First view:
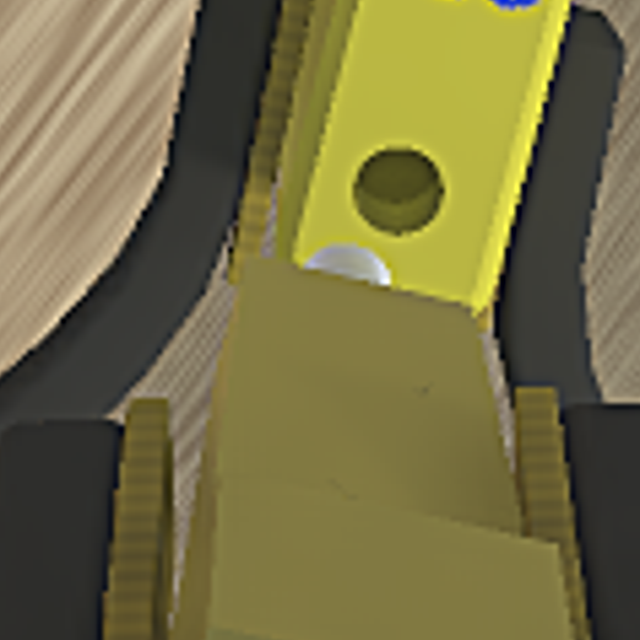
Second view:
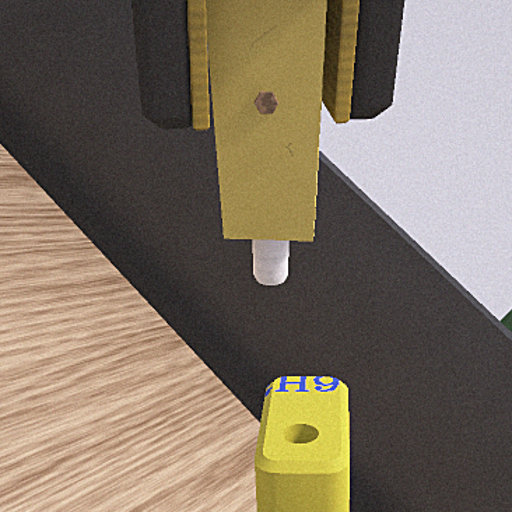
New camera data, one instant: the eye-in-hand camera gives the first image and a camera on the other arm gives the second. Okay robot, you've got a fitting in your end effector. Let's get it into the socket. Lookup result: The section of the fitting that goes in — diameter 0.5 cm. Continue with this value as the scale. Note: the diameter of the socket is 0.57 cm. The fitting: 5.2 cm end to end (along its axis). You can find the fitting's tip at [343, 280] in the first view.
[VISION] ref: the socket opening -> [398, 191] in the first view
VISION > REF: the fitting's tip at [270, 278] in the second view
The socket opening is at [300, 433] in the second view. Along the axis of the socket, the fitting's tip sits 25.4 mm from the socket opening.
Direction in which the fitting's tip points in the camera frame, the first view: [-0.06, -0.18, 0.98]
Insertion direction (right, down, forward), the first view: [-0.05, -0.09, 0.99]
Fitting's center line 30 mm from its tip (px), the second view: [268, 62]
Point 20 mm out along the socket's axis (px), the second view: [298, 316]
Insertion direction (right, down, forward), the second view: [0.01, 0.91, 0.42]
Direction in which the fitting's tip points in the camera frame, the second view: [-0.01, 0.87, 0.50]
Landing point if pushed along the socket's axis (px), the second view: [276, 429]
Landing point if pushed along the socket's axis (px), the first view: [342, 160]
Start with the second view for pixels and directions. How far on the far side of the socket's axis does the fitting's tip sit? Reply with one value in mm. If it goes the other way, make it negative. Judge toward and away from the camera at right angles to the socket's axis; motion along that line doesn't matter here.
1.4
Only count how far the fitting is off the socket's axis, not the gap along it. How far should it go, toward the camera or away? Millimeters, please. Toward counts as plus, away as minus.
+1.4 mm
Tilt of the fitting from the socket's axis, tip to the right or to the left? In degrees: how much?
Left, 1 degree
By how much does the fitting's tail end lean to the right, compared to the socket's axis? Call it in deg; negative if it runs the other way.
1
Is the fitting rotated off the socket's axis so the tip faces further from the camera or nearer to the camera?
Further
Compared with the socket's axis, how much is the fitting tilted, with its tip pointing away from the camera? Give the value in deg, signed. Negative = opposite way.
5
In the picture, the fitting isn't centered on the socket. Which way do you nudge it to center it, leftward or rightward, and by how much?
Rightward, 3.8 mm
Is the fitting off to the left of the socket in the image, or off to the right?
It's off to the left.
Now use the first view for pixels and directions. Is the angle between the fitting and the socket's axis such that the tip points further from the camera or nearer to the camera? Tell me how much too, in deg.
Nearer, 5 degrees
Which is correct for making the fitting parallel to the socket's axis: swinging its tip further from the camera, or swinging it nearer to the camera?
Further
